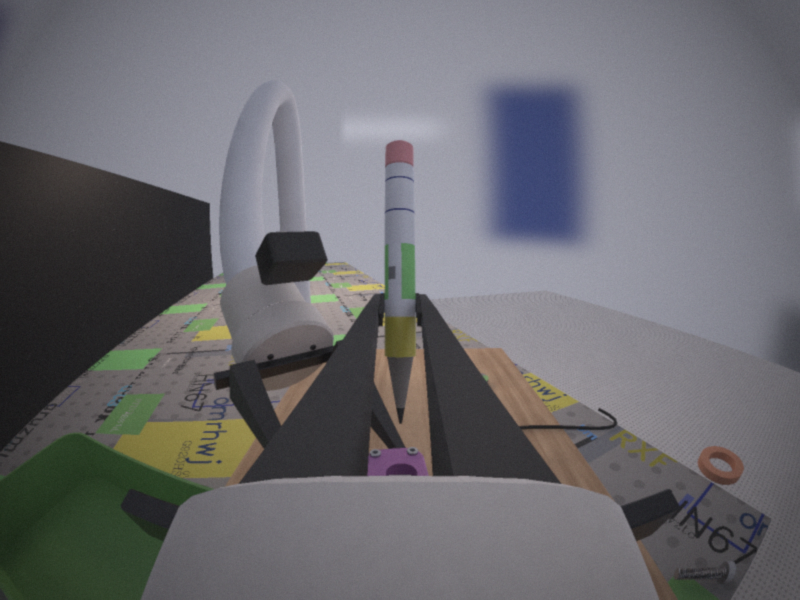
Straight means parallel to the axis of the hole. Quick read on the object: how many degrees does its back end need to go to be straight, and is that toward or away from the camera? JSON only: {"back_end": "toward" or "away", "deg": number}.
{"back_end": "toward", "deg": 17}
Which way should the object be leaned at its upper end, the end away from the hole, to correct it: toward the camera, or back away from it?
Toward the camera
